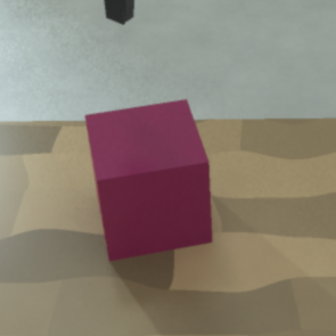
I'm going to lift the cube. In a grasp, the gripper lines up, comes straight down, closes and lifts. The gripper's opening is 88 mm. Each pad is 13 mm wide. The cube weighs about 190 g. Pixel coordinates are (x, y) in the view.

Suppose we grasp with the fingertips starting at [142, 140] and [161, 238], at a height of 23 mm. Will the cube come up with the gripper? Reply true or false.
true
